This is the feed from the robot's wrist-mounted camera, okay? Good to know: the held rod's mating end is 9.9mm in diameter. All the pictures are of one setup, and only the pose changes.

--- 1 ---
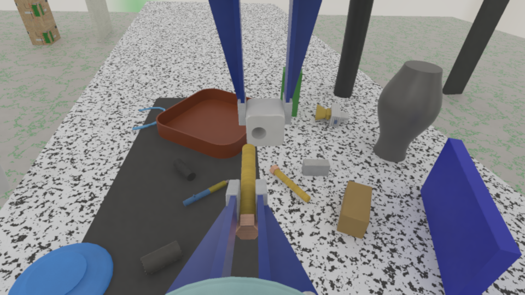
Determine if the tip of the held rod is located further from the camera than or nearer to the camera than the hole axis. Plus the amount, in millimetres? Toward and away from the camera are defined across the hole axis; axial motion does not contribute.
Nearer, 5.1 mm
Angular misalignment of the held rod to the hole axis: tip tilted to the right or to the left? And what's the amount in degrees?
0.0°
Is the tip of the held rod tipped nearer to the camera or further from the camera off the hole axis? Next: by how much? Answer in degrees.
0.0°

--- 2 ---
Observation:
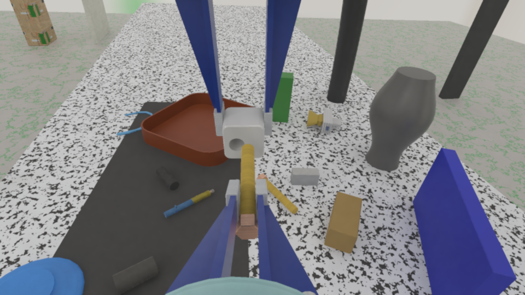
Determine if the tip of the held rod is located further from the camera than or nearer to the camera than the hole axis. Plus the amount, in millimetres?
Nearer, 3.6 mm
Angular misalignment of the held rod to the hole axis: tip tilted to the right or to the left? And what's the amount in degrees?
Left, 0.8°
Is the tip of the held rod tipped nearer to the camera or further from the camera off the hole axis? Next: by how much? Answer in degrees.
Nearer, 0.3°

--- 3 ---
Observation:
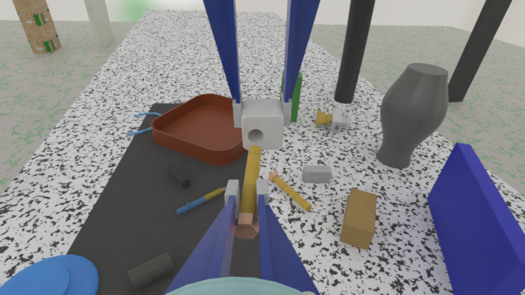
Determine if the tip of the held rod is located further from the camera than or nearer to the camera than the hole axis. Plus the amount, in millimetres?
Further, 5.4 mm
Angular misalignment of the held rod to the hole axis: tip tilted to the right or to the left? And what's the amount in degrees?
Right, 4.8°
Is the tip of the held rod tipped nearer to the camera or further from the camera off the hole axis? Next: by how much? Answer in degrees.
Further, 0.1°

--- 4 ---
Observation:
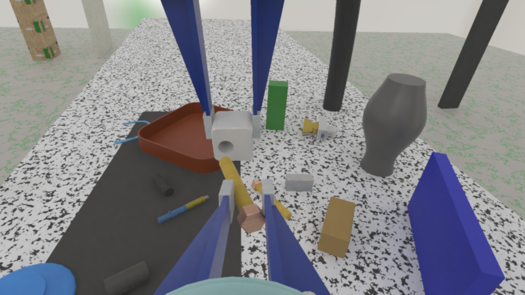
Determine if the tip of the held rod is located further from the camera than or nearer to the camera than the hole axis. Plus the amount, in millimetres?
Further, 3.8 mm
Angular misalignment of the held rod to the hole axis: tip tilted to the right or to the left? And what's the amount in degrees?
Left, 15.3°
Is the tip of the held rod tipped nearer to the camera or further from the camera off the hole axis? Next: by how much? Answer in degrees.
Further, 13.8°
